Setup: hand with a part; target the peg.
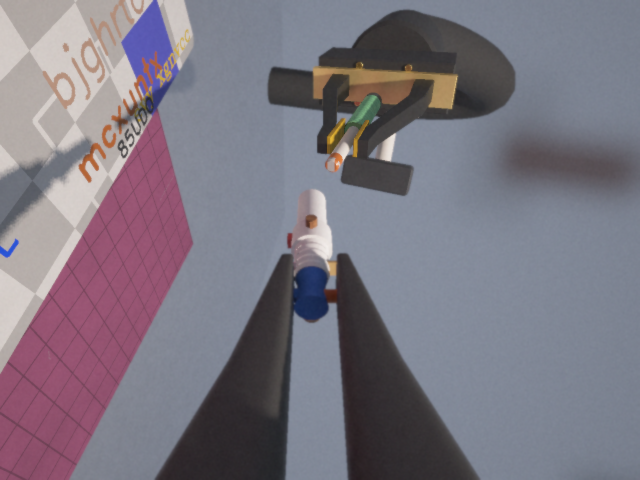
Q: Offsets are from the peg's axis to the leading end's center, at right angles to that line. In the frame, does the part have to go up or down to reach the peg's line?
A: It has to go up in the frame.
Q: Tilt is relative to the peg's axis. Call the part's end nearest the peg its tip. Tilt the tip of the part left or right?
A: Right
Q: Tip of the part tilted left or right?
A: Left
